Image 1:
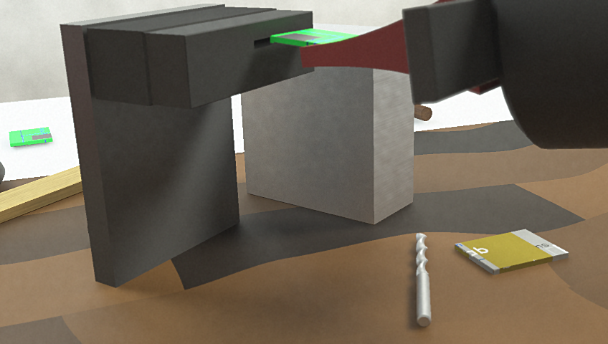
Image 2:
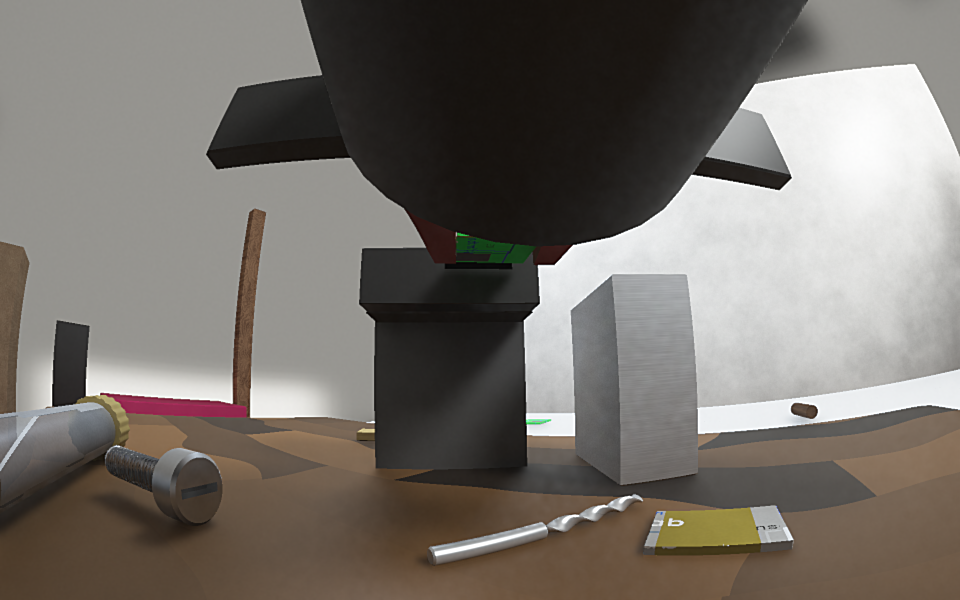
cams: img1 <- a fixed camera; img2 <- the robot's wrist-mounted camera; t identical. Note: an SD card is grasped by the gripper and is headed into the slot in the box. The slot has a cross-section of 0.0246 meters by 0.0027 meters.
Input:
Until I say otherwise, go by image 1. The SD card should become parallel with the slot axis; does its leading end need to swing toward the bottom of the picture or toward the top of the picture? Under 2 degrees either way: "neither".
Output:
down
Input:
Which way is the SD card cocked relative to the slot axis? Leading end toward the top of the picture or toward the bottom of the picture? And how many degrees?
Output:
up, 4 degrees
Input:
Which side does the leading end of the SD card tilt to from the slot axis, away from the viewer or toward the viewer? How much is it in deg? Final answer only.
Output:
0 degrees
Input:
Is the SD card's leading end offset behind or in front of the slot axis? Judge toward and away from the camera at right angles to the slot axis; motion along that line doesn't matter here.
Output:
behind
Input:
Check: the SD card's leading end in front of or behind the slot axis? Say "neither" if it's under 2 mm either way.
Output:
behind
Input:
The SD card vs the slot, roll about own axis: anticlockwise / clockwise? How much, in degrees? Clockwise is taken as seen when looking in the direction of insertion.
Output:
clockwise, 1 degree
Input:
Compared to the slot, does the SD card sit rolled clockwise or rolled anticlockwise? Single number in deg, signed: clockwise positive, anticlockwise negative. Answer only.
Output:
1
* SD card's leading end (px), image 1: (291, 35)
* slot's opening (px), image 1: (276, 39)
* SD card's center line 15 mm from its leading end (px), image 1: (330, 40)
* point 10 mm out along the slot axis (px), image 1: (302, 41)
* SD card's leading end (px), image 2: (489, 259)
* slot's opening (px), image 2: (478, 265)
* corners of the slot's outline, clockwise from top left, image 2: (444, 262), (512, 262), (512, 269), (444, 269)
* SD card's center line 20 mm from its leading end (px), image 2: (495, 245)
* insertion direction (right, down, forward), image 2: [-0.08, 0.21, 0.98]
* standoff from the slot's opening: 3 mm
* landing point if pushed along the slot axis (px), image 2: (488, 262)
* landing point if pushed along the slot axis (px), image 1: (283, 34)
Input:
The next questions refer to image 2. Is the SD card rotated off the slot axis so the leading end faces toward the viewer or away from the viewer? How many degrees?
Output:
away, 4 degrees
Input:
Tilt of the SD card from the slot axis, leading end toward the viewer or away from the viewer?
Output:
away
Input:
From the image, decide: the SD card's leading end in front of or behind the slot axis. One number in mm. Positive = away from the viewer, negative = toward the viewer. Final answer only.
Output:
2
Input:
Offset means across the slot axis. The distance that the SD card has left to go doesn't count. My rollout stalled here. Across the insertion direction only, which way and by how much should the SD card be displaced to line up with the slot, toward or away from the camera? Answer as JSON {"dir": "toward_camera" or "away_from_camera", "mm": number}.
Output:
{"dir": "toward_camera", "mm": 2}
